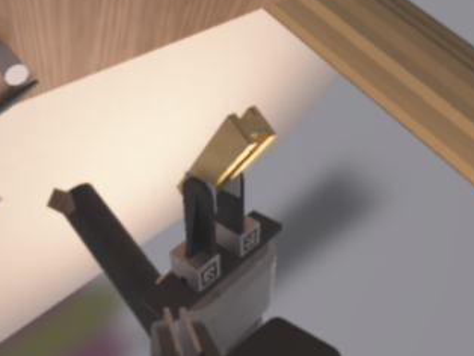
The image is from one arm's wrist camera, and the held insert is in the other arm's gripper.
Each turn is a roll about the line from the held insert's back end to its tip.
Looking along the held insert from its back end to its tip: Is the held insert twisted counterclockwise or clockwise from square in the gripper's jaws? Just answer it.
counterclockwise
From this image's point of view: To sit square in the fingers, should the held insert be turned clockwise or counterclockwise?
counterclockwise
